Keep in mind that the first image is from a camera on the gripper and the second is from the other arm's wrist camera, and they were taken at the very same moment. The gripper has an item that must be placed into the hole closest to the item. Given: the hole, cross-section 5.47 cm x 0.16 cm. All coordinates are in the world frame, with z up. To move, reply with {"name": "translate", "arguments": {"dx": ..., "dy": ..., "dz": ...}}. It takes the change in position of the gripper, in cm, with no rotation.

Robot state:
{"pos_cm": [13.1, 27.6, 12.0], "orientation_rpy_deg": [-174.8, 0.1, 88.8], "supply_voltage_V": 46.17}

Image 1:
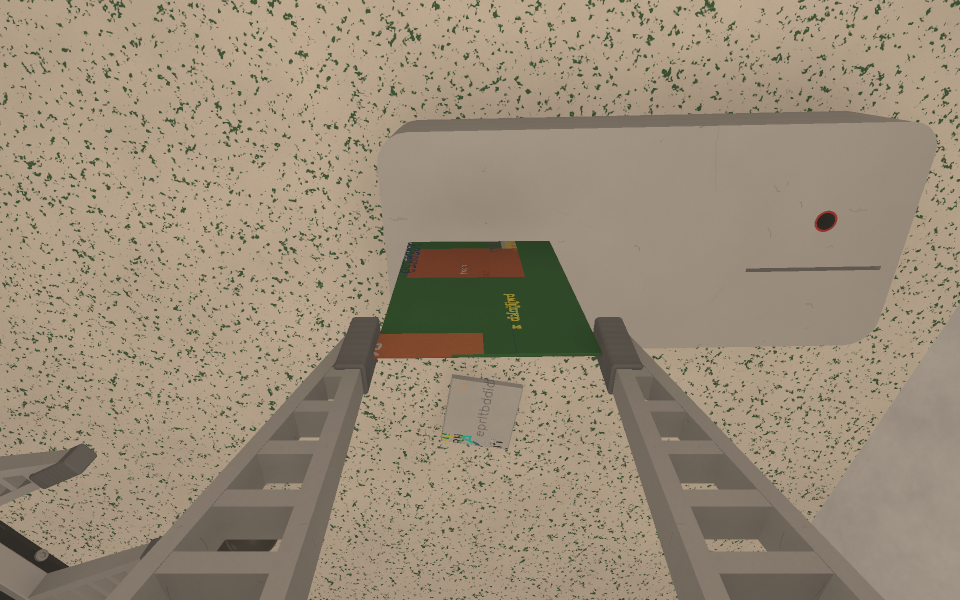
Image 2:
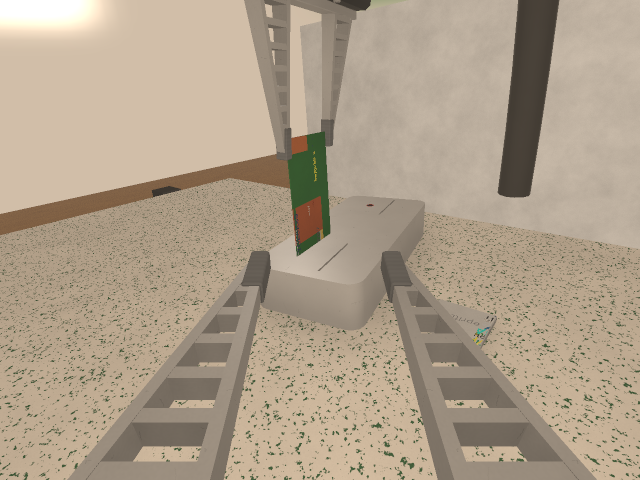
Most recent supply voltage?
46.17 V

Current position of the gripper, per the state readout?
[13.1, 27.6, 12.0]
